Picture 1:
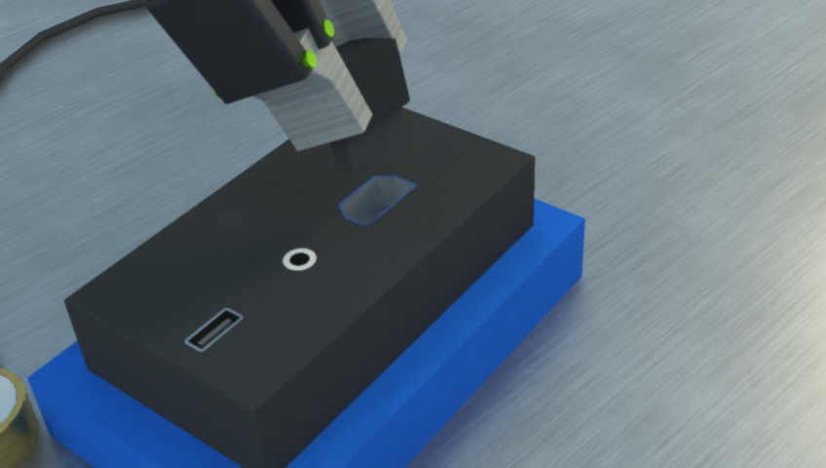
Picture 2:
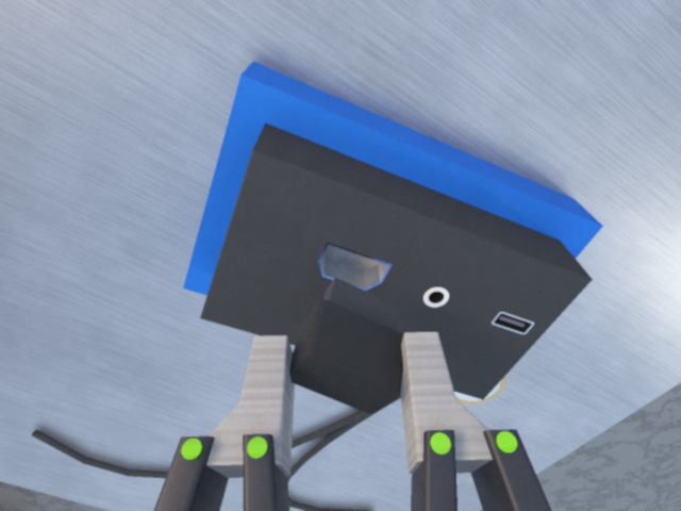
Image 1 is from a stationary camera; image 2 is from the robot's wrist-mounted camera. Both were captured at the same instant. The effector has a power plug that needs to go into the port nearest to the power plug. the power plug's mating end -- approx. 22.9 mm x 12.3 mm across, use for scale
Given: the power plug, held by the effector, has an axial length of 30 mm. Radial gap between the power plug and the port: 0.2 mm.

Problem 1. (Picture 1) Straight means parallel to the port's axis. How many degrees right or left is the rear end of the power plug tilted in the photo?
8° left.
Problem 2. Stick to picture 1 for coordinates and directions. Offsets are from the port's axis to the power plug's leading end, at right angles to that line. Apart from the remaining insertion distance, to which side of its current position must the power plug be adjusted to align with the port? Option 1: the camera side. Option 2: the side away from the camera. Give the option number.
2
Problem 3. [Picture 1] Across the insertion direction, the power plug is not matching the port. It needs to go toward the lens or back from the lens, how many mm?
Back from the lens, 2 mm.
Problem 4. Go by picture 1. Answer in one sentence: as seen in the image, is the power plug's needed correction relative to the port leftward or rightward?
Its needed correction is rightward.
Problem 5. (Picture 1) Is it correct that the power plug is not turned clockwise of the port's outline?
No
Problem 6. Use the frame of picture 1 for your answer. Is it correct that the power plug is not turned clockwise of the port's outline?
No
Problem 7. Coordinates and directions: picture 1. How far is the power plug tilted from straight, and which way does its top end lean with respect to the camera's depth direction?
16 degrees, top end away from the camera
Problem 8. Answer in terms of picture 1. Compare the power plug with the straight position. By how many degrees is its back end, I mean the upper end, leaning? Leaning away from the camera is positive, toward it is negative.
+16°
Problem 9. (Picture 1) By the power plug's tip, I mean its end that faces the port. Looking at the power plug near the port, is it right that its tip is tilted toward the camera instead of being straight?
Yes
